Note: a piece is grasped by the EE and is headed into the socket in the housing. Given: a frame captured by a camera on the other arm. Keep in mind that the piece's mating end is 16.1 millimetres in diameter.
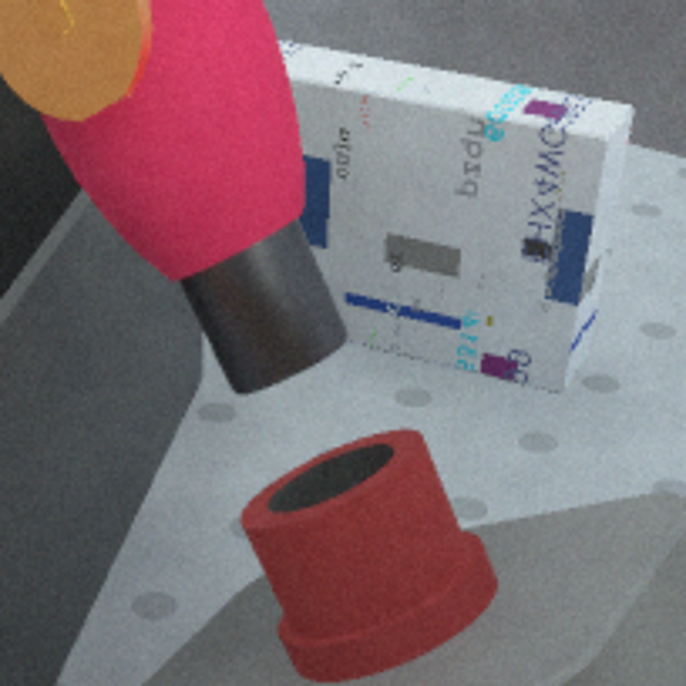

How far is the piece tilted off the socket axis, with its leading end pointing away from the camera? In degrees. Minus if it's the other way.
-1.5
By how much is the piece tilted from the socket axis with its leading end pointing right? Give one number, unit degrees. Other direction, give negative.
1.0
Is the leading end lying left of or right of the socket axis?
right
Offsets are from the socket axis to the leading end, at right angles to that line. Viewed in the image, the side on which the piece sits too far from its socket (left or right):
Right
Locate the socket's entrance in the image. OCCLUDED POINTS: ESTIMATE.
[330, 478]
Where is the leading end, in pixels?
[291, 365]
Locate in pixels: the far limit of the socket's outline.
[323, 461]
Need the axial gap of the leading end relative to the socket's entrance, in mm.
15.7
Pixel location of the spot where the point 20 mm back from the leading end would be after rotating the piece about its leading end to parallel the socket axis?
[222, 208]
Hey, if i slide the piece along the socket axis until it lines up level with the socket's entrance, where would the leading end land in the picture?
[341, 478]
